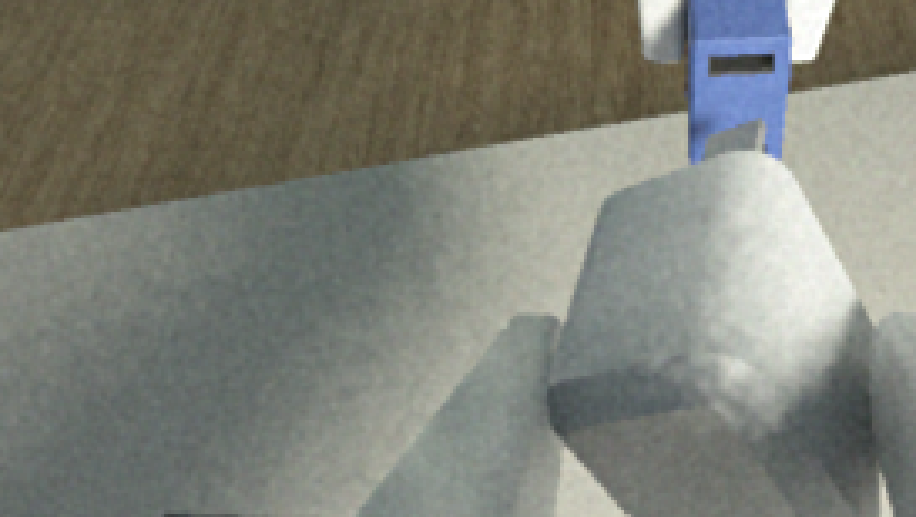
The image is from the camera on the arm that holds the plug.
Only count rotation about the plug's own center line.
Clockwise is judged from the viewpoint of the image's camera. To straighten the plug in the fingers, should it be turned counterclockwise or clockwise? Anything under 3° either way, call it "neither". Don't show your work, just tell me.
Clockwise
